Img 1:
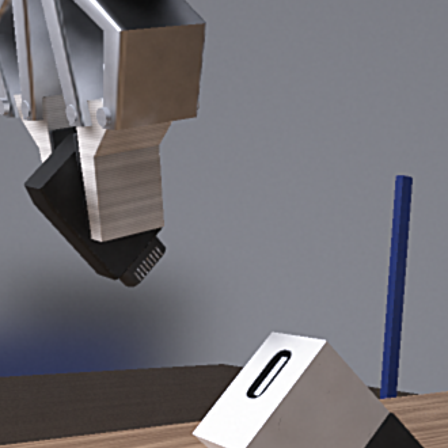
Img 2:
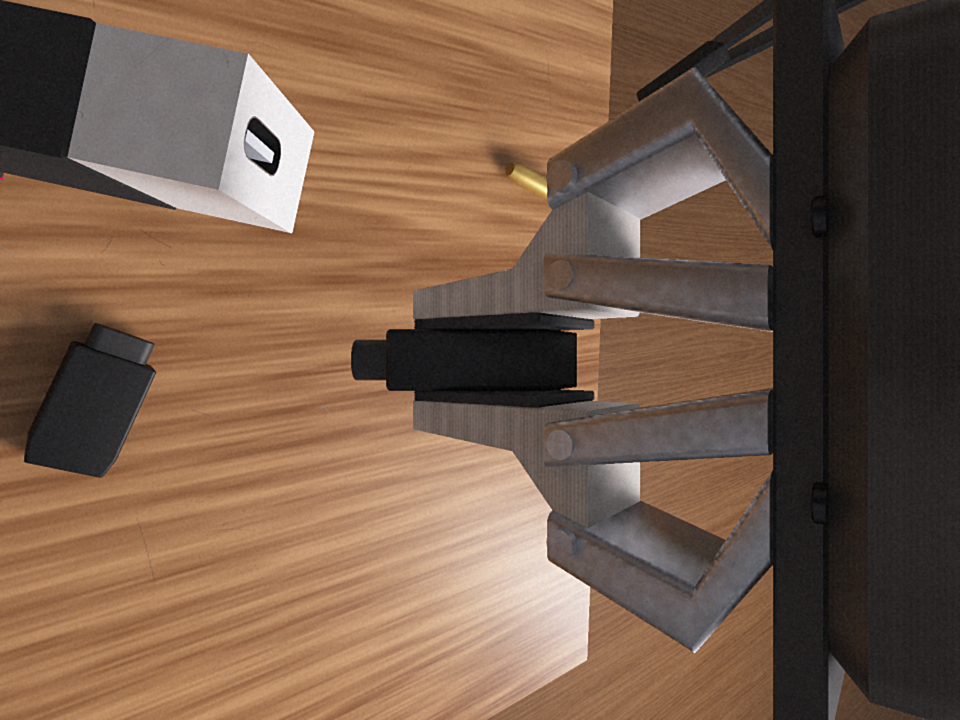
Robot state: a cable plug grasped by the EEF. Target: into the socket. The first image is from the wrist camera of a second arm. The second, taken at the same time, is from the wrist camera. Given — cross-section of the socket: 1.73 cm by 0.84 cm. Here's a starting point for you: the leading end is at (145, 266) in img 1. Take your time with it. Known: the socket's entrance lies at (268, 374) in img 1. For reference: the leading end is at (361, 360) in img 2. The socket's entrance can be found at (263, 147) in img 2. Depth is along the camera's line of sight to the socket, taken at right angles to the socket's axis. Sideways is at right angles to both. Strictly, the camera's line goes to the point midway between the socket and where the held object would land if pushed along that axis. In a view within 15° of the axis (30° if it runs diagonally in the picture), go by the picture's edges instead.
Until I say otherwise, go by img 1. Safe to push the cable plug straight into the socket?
Not yet. Swing the cable plug's tail end 3° left and 12° away from the camera, pivoting on its leading end. Shift the cable plug 4 mm right and 41 mm toward the camera. Then slide it straight in.
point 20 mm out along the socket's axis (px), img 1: (223, 326)
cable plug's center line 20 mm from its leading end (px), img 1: (105, 219)
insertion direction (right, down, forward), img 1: [0.61, 0.62, 0.49]
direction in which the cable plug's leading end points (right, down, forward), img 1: [0.49, 0.57, 0.66]
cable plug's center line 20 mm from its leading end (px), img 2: (459, 360)
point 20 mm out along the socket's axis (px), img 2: (351, 166)
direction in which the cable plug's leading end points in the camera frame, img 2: [-1.00, 0.00, 0.04]
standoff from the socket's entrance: 33 mm
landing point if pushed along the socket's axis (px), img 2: (205, 324)
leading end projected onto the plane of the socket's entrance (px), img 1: (216, 339)

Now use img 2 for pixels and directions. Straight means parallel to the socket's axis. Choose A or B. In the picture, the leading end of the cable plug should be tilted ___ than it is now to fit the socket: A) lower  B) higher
B

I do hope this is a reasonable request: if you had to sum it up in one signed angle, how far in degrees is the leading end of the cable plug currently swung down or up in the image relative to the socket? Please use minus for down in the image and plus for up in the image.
-12°
